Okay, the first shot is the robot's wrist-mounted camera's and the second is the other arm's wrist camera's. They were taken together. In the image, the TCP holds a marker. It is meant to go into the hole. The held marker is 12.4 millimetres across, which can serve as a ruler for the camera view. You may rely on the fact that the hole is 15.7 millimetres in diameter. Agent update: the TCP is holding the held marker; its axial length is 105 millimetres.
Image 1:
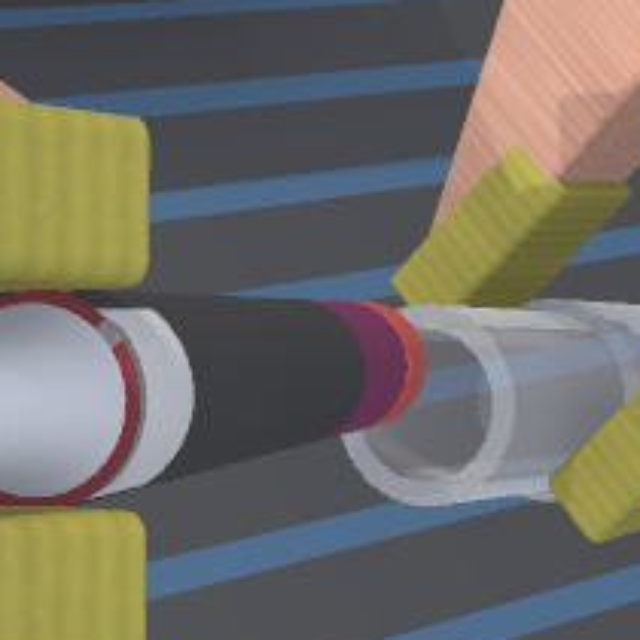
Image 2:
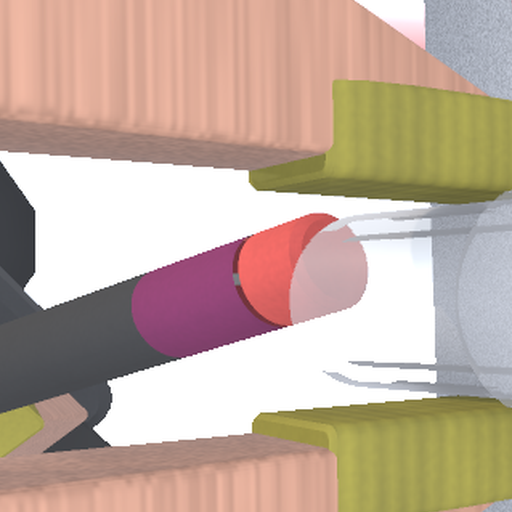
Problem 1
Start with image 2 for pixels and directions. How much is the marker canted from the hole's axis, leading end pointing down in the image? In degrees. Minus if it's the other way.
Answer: -12
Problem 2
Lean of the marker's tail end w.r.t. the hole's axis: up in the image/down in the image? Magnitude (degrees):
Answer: down, 12°
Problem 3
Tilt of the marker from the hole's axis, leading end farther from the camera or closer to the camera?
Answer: farther
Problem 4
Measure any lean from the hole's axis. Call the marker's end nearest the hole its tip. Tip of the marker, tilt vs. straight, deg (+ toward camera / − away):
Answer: -13°
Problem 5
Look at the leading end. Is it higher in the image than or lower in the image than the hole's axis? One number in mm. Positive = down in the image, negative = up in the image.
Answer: -5.1
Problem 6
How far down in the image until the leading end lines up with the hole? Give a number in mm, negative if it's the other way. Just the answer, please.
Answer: 5.1
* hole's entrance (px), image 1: [423, 405]
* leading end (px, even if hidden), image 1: [366, 364]
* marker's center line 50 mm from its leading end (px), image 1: [224, 379]
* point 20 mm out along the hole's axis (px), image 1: [320, 409]
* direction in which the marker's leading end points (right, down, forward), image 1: [0.18, -0.04, 0.98]
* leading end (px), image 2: [336, 259]
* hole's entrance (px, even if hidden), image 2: [371, 300]
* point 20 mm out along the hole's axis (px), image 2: [281, 301]
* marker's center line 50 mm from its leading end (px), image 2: [77, 344]
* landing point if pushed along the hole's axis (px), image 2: [366, 257]
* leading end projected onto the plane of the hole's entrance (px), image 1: [398, 364]
